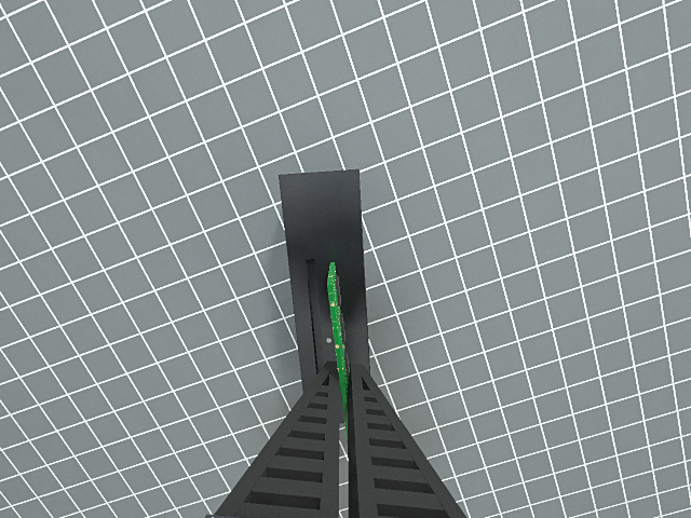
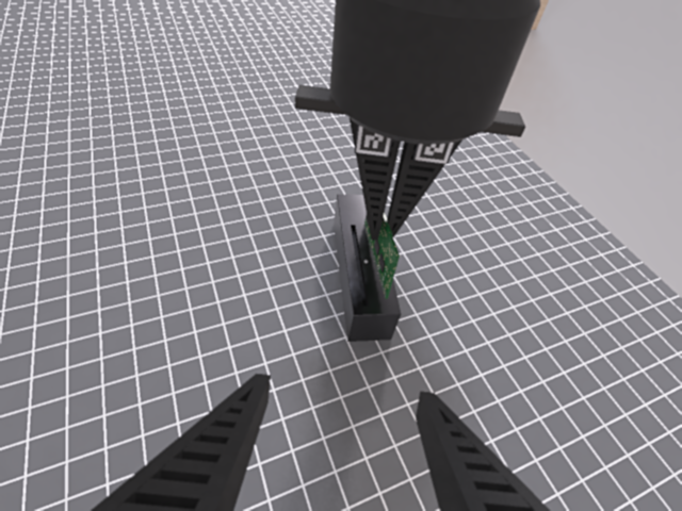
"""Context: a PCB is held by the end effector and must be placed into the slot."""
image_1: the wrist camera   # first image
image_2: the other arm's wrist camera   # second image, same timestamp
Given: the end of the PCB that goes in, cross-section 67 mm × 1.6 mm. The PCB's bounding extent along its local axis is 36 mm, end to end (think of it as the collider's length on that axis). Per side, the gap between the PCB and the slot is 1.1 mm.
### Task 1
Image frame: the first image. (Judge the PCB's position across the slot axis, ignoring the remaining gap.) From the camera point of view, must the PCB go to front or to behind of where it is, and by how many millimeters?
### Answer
To behind, 1 mm
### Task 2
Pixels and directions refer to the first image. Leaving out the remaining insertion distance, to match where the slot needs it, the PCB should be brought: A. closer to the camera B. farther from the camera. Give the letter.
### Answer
B
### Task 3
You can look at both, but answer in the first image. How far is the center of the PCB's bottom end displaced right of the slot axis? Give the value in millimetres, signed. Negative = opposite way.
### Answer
10
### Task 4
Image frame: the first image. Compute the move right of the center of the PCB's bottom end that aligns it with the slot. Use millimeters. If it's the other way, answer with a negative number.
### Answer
-10
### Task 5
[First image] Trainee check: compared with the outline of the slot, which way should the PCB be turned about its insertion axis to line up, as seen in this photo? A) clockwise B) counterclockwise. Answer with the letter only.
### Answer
A
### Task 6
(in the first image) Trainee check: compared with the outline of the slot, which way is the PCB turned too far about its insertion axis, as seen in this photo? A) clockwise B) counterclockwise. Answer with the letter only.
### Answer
B
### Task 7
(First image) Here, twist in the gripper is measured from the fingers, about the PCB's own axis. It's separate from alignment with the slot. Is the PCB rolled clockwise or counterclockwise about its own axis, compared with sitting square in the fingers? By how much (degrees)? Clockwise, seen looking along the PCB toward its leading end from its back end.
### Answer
13° counterclockwise
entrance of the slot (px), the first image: (317, 340)
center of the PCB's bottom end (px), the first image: (342, 344)
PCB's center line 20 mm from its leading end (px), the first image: (342, 367)
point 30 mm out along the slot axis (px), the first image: (311, 384)
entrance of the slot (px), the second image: (358, 261)
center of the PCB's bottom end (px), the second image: (374, 259)
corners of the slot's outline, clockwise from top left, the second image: (350, 224), (355, 224), (369, 306), (362, 306)
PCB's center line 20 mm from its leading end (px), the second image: (379, 236)
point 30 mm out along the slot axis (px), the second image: (365, 230)
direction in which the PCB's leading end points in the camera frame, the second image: [-0.10, 0.69, 0.72]
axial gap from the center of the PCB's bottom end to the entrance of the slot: 3 mm
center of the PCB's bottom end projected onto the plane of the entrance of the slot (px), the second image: (374, 262)
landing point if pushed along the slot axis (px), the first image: (342, 340)
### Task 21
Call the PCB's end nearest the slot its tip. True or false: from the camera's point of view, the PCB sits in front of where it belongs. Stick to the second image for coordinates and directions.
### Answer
False
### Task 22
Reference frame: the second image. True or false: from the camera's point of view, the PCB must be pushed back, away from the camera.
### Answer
False
